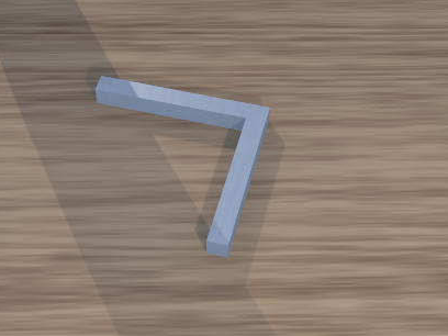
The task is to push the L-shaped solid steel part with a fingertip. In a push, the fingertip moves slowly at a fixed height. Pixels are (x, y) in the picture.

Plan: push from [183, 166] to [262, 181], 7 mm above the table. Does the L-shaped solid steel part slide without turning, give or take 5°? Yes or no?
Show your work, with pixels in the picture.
In the picture, it goes mostly right.
The center of mass is at [207, 141].
The push's line passes below the center of mass.
Pushing right, below the center of mass, turns it counterclockwise.
Answer: No
